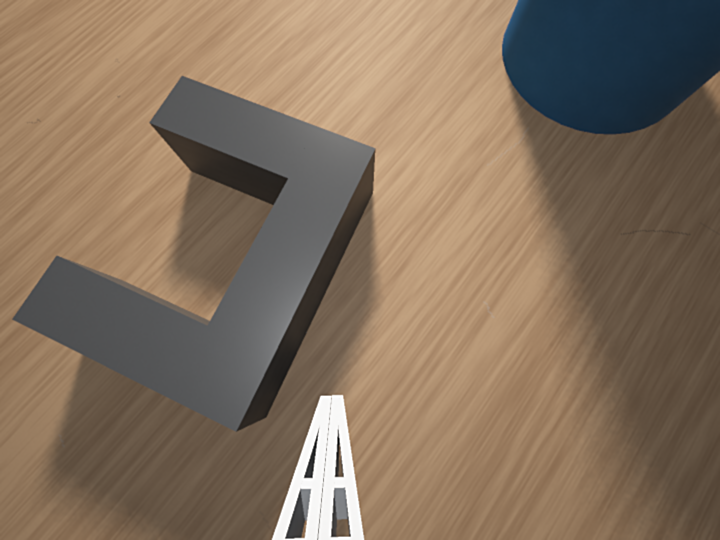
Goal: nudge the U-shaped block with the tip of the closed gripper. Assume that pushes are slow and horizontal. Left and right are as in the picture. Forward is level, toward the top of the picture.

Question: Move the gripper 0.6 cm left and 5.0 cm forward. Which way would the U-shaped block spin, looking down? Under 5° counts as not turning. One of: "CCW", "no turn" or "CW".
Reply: CCW

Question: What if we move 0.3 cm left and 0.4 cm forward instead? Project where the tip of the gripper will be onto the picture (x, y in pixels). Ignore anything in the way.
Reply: (323, 390)

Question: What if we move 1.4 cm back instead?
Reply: (332, 454)

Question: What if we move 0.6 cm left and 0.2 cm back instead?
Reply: (313, 411)
